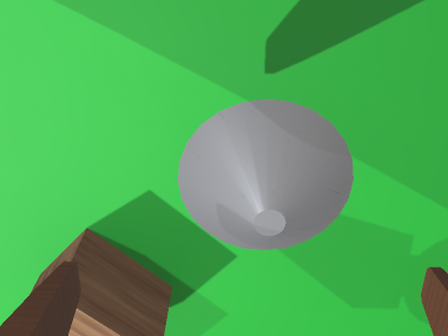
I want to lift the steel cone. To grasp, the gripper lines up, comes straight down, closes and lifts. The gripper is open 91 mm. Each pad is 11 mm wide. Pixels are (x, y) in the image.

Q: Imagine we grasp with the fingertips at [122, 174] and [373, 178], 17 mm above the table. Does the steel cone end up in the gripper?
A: No.
